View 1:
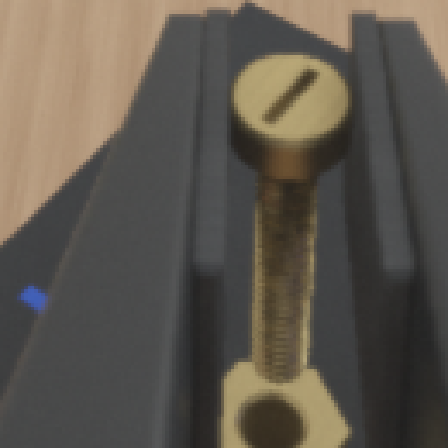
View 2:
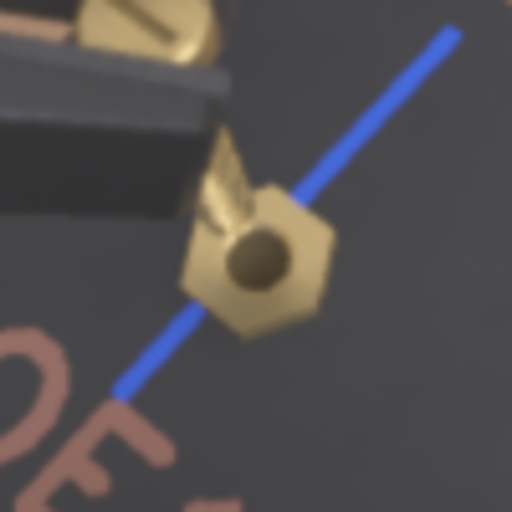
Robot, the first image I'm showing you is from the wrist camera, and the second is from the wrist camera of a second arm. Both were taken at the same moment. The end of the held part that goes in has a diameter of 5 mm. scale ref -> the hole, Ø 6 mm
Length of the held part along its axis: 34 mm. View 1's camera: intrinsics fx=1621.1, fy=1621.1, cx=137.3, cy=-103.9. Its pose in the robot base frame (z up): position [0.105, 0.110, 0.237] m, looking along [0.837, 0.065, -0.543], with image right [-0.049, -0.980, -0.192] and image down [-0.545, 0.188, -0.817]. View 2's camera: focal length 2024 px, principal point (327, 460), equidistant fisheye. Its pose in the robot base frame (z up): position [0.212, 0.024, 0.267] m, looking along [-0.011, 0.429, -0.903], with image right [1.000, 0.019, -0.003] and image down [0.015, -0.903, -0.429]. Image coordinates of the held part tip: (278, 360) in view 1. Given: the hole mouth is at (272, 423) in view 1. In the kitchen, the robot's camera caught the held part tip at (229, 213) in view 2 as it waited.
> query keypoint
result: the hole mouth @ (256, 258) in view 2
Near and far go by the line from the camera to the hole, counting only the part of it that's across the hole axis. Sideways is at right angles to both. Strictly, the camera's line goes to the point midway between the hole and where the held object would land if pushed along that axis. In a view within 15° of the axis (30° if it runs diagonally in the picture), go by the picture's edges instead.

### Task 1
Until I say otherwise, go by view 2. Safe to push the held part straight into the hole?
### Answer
Yes. It's lined up and straight, so guide it straight in.

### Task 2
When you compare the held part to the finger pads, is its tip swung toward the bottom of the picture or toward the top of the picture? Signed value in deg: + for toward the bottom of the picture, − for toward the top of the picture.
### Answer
0
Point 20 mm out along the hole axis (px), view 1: (277, 295)
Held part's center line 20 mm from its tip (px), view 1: (285, 218)
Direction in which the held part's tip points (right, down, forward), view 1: [0.03, 0.76, 0.65]
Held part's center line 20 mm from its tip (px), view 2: (181, 109)
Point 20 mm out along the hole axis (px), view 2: (213, 165)
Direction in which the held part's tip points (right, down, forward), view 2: [0.13, 0.28, 0.95]
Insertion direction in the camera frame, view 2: [0.14, 0.28, 0.95]
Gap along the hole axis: 10.9 mm
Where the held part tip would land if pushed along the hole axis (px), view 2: (252, 261)
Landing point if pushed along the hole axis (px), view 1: (275, 426)

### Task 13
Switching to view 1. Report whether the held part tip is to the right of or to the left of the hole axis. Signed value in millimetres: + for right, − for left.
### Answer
+0.3
